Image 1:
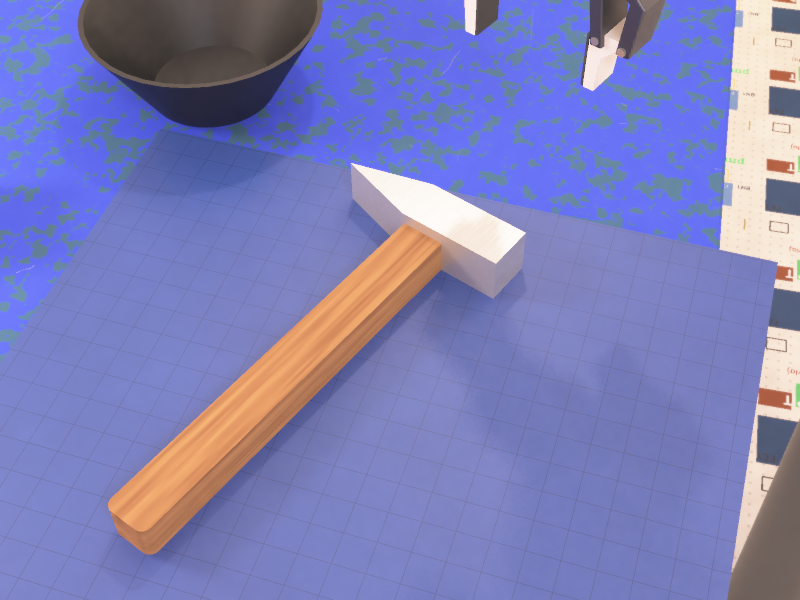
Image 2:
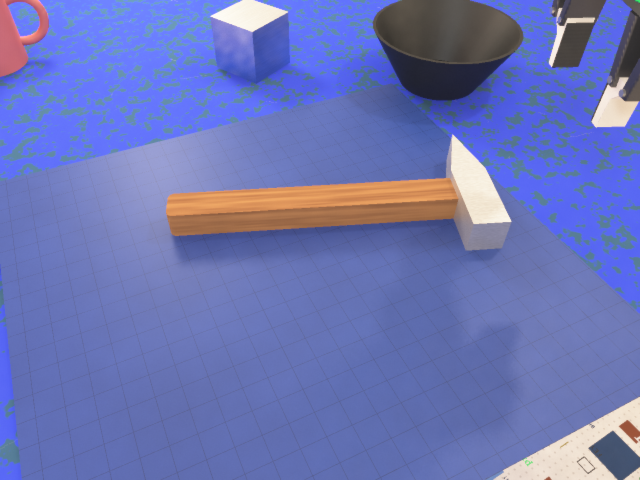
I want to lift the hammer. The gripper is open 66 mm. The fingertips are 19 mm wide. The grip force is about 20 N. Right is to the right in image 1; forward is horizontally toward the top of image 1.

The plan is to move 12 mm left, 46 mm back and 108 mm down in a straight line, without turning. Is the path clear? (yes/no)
no
